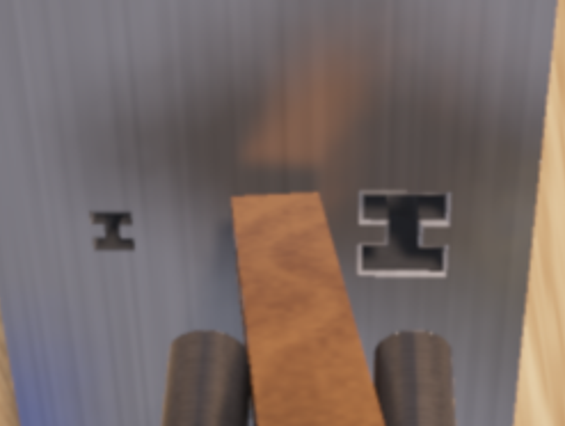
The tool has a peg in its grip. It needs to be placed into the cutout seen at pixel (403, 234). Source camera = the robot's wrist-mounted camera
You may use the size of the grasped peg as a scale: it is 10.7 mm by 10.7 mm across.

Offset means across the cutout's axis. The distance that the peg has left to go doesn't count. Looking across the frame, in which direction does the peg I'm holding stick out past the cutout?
To the left.
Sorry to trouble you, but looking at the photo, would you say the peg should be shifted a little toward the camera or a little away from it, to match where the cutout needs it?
away
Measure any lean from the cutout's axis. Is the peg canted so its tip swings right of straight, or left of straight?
Left
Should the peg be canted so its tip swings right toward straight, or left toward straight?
Right
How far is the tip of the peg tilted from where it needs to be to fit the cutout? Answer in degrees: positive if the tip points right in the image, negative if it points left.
-7.7°
